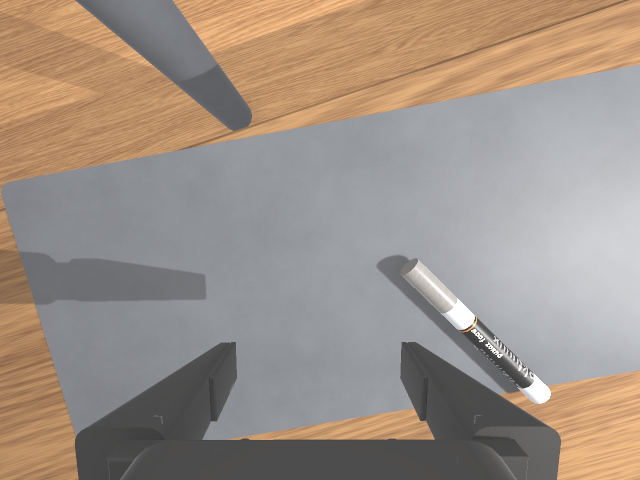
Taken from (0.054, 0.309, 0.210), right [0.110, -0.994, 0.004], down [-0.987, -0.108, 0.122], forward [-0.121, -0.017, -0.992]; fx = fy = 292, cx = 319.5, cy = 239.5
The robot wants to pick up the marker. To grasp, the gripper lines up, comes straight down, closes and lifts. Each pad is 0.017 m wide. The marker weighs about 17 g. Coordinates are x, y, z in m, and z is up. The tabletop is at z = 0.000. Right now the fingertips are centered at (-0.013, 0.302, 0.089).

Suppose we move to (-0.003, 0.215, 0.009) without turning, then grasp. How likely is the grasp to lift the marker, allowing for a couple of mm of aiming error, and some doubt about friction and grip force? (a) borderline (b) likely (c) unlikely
a
